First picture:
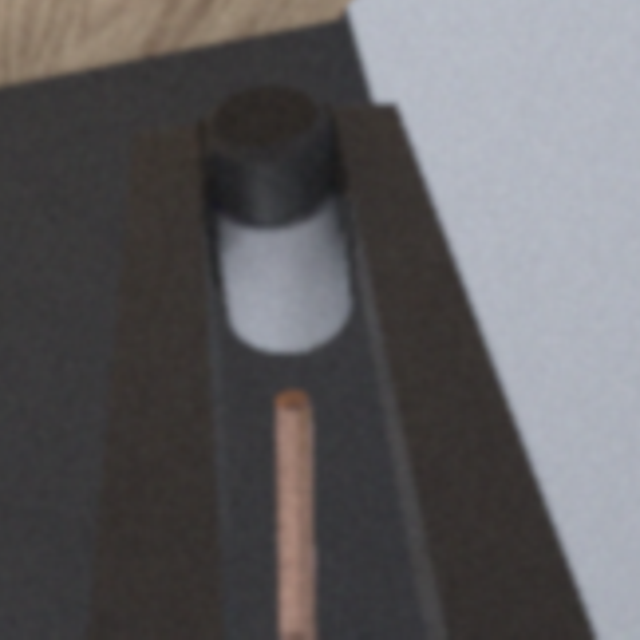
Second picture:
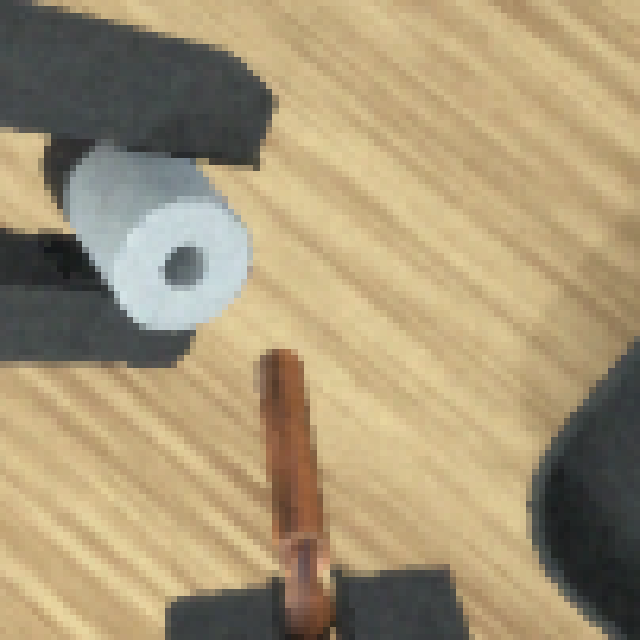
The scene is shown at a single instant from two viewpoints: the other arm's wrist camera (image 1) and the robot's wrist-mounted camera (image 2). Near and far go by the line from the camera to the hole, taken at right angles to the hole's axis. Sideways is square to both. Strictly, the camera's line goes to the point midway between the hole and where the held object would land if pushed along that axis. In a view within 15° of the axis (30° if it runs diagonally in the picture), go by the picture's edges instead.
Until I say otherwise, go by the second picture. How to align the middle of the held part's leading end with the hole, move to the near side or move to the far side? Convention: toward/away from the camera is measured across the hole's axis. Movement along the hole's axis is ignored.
near side
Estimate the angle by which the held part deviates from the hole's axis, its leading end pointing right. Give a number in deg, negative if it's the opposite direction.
15.5
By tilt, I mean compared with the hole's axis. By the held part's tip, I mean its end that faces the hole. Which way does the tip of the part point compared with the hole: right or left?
Right
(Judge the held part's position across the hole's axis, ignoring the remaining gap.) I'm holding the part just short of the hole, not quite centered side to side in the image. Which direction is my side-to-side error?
Rightward.
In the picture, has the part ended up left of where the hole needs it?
No
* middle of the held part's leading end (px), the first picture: (293, 398)
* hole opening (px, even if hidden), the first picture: (289, 309)
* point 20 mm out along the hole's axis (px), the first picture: (309, 455)
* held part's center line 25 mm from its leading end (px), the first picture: (296, 617)
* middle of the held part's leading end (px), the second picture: (279, 366)
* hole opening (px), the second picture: (185, 267)
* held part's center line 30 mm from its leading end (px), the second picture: (308, 596)
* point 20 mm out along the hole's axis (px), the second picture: (268, 381)
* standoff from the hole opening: 15.1 mm
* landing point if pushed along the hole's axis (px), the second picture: (216, 282)
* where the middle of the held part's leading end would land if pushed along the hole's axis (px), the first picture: (278, 288)
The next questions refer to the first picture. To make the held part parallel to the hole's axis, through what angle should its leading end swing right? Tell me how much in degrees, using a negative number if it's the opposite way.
-6.6
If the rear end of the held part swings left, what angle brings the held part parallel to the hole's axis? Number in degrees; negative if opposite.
-6.6
